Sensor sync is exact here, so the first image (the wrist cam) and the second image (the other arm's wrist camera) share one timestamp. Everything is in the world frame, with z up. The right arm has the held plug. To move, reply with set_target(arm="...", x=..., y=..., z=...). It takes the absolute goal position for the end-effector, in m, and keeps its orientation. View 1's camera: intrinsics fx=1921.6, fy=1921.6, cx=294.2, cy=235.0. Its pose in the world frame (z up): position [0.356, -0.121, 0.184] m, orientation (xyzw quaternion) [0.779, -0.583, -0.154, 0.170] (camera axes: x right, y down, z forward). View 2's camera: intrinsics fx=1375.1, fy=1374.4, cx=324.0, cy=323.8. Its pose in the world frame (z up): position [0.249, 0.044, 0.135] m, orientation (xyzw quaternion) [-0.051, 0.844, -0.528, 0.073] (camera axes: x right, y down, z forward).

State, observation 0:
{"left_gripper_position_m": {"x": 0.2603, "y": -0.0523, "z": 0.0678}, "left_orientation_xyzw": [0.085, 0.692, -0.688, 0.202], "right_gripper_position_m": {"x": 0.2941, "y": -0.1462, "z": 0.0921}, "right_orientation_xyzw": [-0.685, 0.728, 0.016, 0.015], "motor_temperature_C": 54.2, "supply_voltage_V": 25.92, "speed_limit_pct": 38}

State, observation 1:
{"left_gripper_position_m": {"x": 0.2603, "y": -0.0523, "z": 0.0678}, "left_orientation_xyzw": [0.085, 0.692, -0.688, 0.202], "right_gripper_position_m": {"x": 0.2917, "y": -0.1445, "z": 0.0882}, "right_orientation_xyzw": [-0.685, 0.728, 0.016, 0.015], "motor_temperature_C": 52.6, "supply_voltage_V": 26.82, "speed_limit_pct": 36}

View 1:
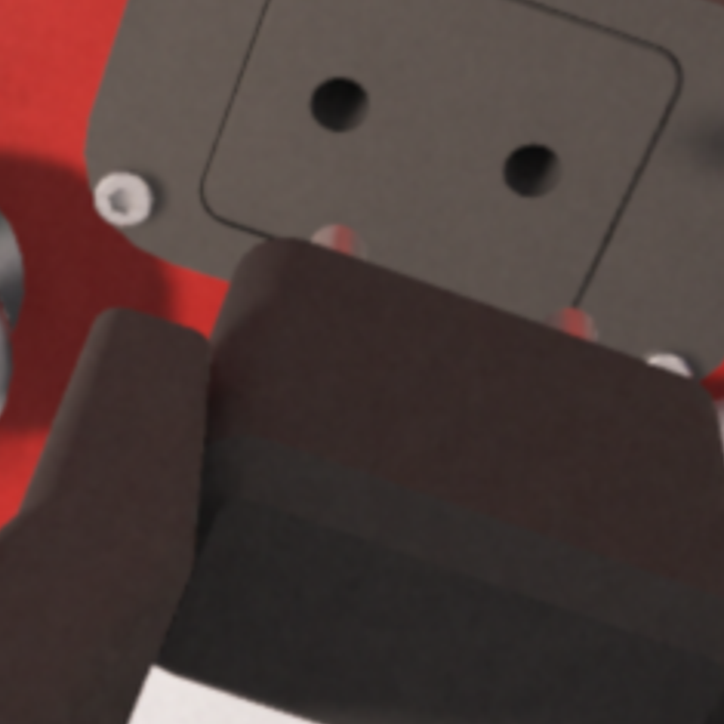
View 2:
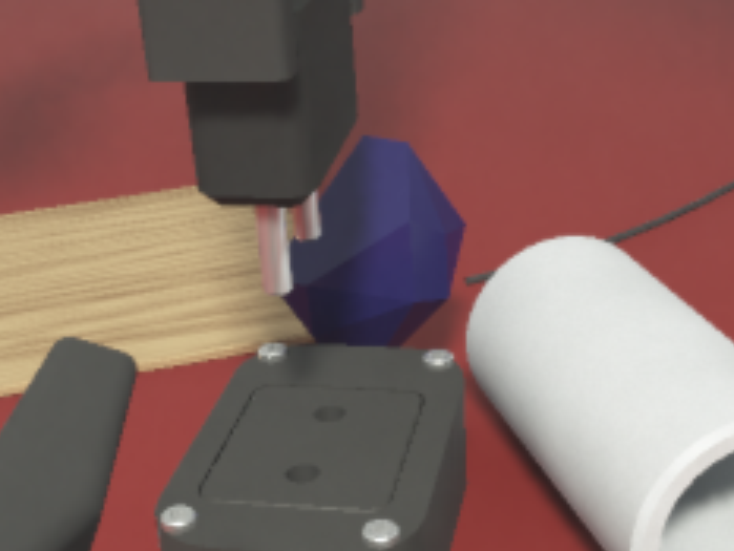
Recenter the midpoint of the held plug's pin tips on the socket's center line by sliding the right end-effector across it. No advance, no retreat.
set_target(arm="right", x=0.2904, y=-0.1443, z=0.0882)
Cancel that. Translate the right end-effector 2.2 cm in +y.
set_target(arm="right", x=0.2917, y=-0.1225, z=0.0882)
